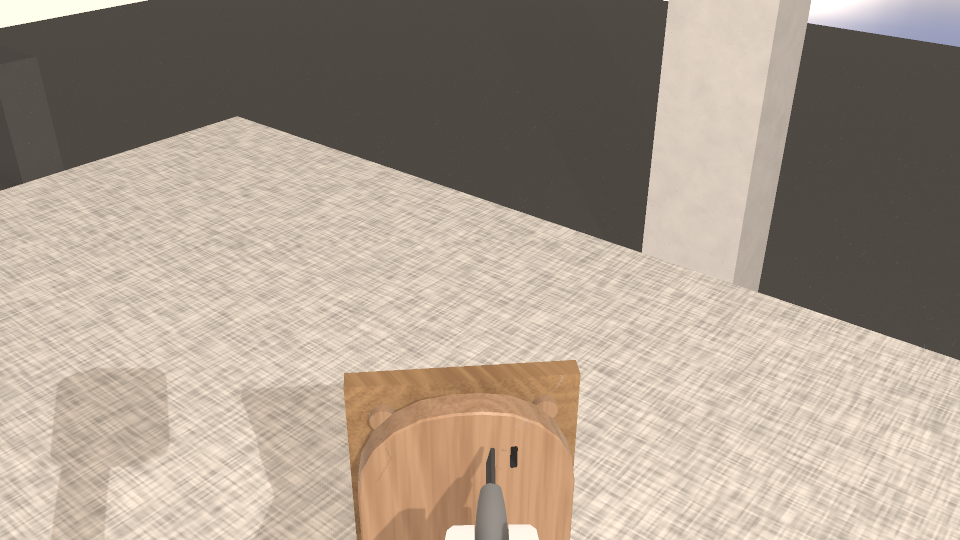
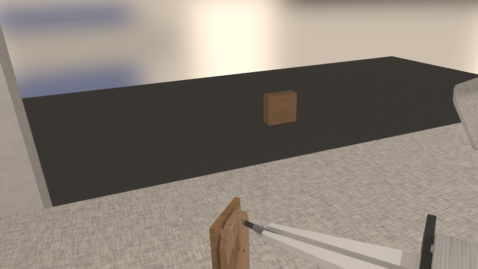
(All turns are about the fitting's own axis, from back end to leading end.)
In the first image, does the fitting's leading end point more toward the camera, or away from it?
away
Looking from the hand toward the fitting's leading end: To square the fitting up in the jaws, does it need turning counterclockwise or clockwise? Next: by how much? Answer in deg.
counterclockwise, 13 degrees
